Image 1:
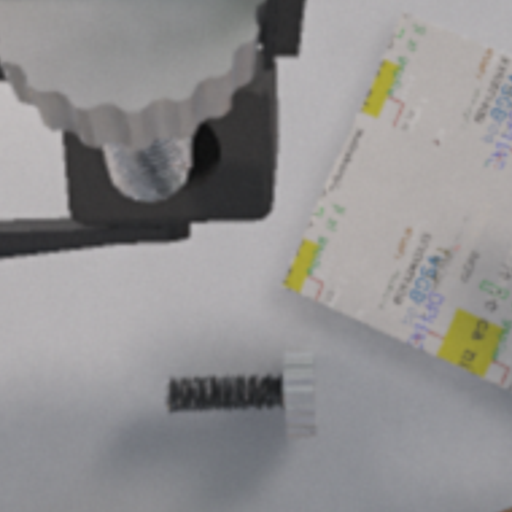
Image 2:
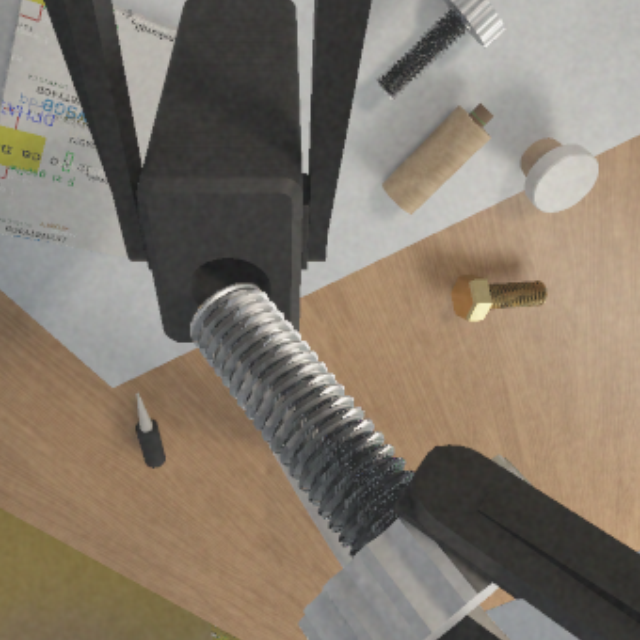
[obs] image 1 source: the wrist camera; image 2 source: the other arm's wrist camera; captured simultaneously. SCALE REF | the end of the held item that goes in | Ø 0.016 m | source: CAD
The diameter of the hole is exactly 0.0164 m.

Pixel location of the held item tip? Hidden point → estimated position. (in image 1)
(149, 164)
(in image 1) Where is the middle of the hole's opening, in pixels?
(181, 152)
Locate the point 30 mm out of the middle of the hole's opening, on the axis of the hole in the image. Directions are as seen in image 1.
(161, 185)
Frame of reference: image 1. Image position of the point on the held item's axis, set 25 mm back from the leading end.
(141, 107)
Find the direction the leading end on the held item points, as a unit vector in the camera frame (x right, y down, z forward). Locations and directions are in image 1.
[-0.01, 0.39, 0.92]
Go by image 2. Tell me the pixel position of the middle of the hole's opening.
(230, 288)
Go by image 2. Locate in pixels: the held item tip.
(225, 313)
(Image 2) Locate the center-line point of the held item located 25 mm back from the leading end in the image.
(304, 413)
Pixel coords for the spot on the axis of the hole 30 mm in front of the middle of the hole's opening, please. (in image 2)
(220, 412)
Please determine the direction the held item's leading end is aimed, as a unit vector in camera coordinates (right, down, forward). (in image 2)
[-0.56, -0.67, 0.48]
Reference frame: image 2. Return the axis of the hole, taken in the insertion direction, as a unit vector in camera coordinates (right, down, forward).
[0.00, -0.73, 0.68]
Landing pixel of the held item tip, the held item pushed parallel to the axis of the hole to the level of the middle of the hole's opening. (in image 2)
(228, 270)
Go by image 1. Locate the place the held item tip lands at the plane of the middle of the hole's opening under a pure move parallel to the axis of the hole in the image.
(158, 153)
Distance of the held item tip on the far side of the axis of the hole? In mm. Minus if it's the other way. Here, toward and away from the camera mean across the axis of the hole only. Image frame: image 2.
-4.8
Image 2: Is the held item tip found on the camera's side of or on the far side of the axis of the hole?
Camera's side
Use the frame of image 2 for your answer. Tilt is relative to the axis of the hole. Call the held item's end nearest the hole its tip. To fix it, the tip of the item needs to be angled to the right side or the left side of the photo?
It needs to be angled to the right side.
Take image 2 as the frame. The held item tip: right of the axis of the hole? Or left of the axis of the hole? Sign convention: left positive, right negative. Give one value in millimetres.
0.6
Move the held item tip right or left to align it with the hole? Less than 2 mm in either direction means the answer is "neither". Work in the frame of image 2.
neither
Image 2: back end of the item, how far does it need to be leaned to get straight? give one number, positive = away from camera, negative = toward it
-3°
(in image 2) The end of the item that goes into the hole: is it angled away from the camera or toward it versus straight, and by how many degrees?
Toward the camera, 3°
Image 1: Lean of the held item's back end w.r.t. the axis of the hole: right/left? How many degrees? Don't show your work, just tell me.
4° right
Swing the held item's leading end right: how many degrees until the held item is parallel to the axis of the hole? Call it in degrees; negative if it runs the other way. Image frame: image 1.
4
